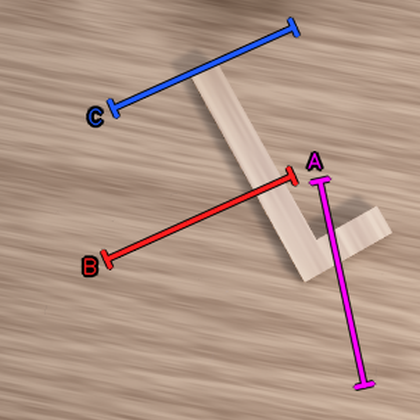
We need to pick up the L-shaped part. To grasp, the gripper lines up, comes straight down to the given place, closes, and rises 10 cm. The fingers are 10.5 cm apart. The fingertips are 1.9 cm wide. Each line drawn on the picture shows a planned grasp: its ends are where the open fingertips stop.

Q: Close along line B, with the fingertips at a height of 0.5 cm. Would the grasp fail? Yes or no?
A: No
